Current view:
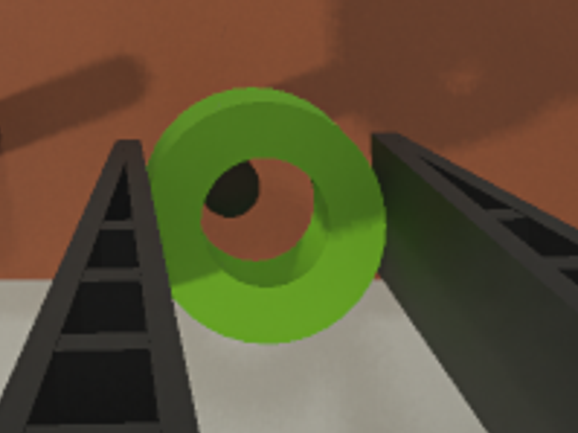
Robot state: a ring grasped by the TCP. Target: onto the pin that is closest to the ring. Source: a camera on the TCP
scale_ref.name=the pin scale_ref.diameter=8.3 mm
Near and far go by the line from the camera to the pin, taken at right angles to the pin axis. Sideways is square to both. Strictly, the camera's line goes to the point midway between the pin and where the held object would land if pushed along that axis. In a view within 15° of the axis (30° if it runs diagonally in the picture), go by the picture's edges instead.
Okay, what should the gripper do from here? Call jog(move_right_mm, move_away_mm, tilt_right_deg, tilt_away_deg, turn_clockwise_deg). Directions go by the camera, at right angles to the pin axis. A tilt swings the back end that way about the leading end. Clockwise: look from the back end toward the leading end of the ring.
jog(-2.1, -0.3, 0, 0, 0)
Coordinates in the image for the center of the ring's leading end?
(253, 200)
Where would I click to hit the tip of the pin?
(229, 186)
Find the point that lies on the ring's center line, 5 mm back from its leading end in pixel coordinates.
(261, 215)
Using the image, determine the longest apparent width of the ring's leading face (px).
228 px
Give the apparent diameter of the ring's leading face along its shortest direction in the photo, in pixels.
222 px
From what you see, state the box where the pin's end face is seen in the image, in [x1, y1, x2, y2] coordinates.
[198, 155, 260, 217]
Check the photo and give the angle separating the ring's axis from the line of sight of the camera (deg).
22°
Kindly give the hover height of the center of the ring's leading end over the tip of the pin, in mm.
6.7 mm
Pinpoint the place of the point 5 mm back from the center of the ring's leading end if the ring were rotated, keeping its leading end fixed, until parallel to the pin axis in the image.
(261, 215)
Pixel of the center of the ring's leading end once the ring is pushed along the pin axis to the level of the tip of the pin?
(244, 182)
